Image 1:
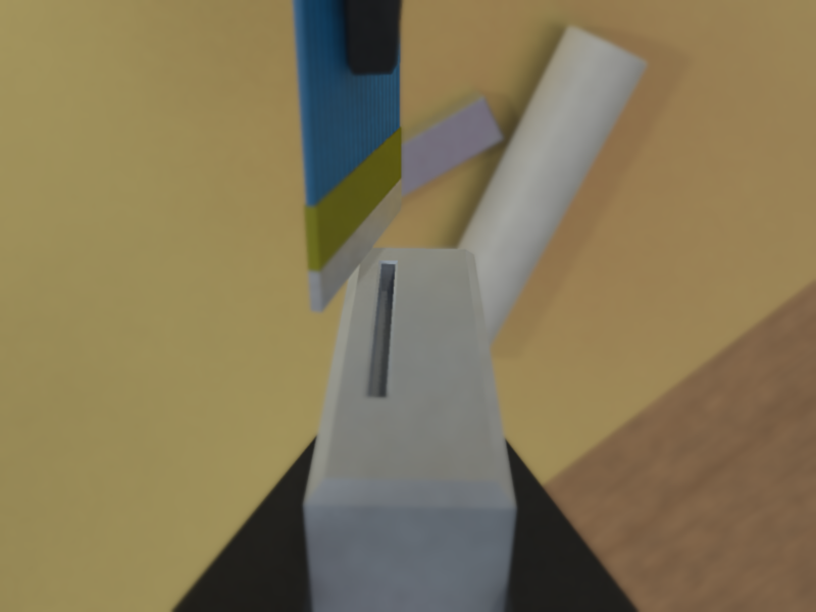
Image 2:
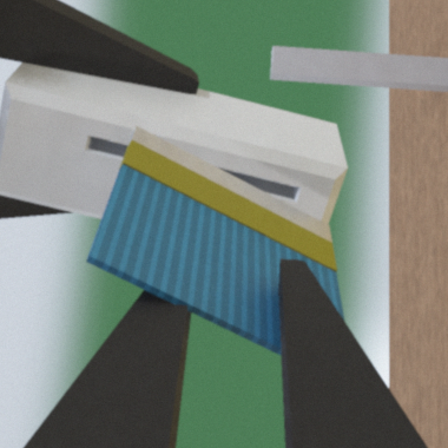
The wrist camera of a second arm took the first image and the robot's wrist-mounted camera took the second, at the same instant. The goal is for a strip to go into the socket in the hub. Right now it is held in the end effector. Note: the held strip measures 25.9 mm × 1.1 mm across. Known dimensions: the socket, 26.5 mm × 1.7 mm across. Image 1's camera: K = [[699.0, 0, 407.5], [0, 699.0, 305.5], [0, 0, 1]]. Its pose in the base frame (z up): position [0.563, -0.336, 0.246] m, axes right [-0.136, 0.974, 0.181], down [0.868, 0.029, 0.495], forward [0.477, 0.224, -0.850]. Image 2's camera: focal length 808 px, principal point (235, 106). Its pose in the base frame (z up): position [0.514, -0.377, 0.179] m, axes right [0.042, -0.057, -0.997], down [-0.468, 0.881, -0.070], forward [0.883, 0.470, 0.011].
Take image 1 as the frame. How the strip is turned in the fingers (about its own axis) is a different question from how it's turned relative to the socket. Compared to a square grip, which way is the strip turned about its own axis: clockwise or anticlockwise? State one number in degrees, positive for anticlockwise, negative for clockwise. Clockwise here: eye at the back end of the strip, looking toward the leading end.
-28
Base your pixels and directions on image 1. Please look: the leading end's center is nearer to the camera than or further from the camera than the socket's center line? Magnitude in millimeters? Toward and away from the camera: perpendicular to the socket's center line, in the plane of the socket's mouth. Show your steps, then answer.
Image 1: leading end at (362, 252), socket at (383, 317)
Image 2: leading end at (232, 180), socket at (193, 169)
Let g be the gap along the axis, d the offset away from image 1's camera, and s the offset to the right in image 1
s ≈ -2.0 mm
In image 1 it looks 6.8 mm out along the axis: 0.86 g + 0.5 d + 0.01 s = 6.8
In image 2 it looks 4.7 mm across the axis (right is positive): 1.0 d - 0.03 s = 4.7
Solving: g = 5.2 mm, d = 4.6 mm
So: Further, 4.6 mm
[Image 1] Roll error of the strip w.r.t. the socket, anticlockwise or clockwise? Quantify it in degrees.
Clockwise, 15°
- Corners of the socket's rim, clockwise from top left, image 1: (381, 261), (395, 261), (386, 395), (366, 395)
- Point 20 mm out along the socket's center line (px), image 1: (381, 122)
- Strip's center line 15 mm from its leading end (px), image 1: (359, 108)
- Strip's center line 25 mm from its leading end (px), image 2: (225, 304)
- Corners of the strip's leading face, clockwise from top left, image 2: (136, 125), (329, 225), (324, 232), (132, 133)
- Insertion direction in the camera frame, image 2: [0.02, -0.36, 0.93]
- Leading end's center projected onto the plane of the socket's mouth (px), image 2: (233, 161)
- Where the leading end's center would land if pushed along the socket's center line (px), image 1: (363, 296)
